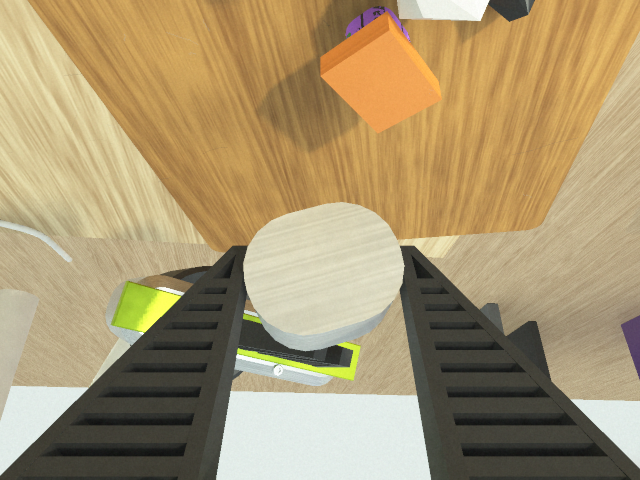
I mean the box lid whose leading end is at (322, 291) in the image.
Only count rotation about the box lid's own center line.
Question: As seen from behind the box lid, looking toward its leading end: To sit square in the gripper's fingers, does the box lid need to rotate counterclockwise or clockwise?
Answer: clockwise
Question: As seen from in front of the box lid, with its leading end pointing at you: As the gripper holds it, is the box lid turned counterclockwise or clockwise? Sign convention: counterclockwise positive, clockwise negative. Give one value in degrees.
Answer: -17
